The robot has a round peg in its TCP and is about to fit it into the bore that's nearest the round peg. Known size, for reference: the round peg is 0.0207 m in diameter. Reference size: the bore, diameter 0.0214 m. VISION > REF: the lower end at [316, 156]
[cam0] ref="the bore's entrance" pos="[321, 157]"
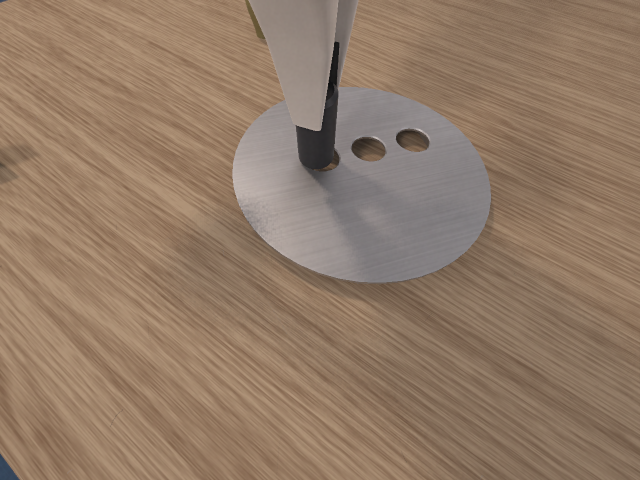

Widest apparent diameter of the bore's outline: 36 px
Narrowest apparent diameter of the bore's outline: 26 px
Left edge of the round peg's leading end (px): [302, 156]
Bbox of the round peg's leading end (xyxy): [302, 145, 330, 168]
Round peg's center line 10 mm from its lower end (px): [316, 145]
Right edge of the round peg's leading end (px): [330, 157]
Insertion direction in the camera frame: [-0.04, 0.51, 0.86]
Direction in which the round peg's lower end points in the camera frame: [0.00, 0.39, 0.92]
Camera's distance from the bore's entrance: 17.8 cm
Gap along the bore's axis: 1 mm
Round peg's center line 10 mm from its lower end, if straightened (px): [316, 143]
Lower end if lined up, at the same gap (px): [321, 155]
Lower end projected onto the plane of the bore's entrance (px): [316, 158]
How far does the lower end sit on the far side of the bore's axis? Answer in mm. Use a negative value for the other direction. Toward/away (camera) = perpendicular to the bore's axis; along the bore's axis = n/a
-1
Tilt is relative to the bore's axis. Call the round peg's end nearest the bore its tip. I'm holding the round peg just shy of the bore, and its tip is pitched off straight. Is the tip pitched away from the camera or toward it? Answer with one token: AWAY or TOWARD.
AWAY
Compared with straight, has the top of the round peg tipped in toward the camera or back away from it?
It has tipped 7 degrees in toward the camera.
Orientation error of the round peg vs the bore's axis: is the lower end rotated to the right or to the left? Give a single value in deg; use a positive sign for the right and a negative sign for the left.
2
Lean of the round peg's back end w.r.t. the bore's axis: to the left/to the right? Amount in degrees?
2° left
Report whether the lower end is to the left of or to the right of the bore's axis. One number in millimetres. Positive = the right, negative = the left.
-3
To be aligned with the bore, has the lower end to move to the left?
No
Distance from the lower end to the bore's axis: 4 mm
